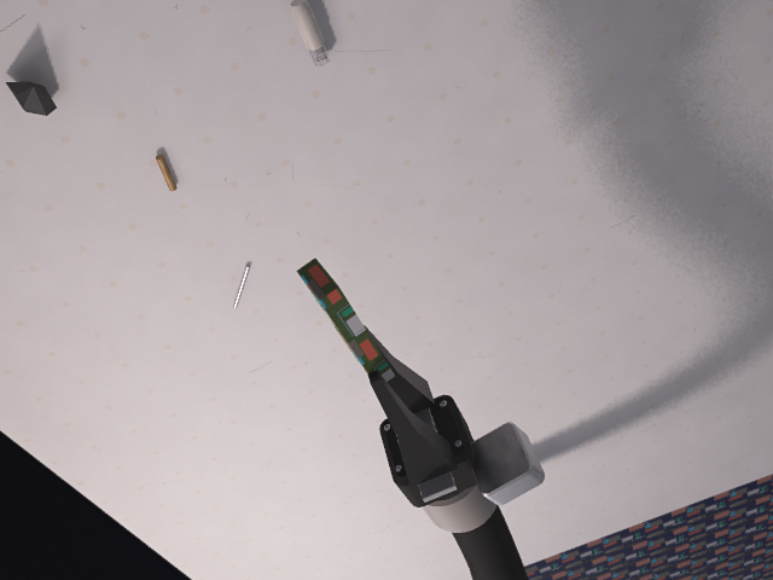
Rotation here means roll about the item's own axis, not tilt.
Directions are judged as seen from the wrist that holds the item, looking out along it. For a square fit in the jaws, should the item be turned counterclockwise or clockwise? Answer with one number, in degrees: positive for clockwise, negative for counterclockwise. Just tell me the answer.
-17
